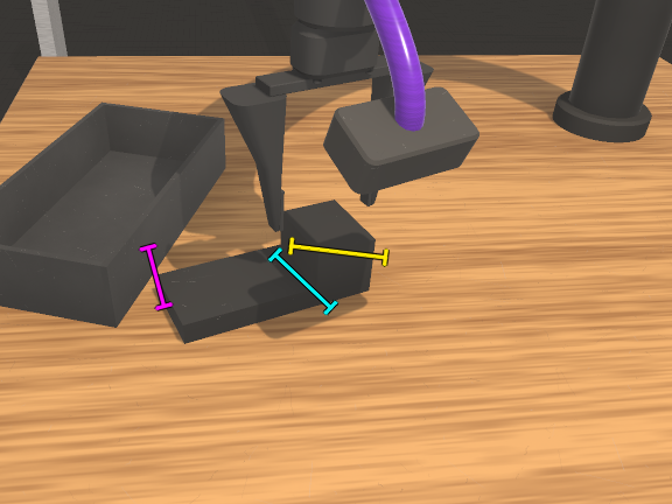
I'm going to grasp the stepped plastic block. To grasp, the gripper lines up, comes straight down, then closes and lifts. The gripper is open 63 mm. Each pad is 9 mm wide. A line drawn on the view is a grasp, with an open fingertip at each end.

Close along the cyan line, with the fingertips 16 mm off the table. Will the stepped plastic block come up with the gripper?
No.
